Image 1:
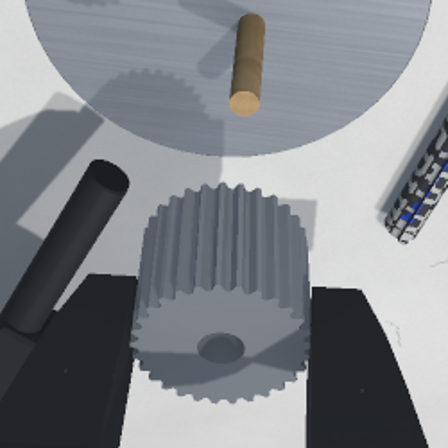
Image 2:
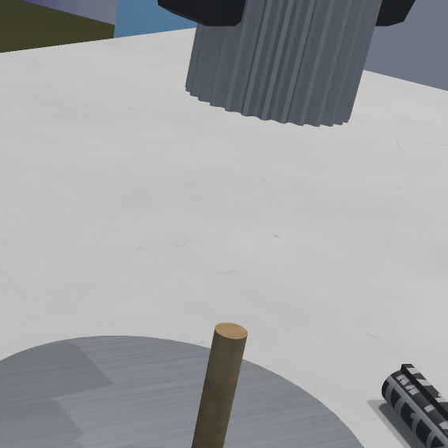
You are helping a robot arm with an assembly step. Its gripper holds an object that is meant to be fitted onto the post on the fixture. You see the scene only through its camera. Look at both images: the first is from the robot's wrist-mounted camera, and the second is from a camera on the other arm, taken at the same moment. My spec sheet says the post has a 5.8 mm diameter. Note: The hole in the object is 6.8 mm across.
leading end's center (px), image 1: [225, 245]
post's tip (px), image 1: [244, 103]
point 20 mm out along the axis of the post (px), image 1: [238, 170]
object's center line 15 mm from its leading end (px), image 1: [222, 315]
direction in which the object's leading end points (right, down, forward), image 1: [0.05, -0.69, 0.72]
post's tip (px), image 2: [231, 330]
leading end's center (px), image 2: [266, 101]
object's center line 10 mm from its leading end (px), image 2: [281, 37]
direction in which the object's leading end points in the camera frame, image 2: [-0.15, 0.89, 0.42]
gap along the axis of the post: 40.6 mm
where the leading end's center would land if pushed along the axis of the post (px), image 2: [221, 326]
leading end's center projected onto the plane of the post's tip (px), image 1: [239, 96]
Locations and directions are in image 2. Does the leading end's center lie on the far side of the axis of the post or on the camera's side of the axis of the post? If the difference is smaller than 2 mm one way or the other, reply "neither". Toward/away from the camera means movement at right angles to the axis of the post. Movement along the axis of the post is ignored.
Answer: neither
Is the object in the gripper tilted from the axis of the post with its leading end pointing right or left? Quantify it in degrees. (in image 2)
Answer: 2 degrees left
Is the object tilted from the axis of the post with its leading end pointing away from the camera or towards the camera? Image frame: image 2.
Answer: towards
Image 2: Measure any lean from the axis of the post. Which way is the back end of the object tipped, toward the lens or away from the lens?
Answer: Away from the lens
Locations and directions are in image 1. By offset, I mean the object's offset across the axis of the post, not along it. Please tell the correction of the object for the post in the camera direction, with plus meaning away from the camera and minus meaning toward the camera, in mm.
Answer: +1.6 mm
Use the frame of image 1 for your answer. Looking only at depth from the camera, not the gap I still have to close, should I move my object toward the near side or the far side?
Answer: Toward the far side.
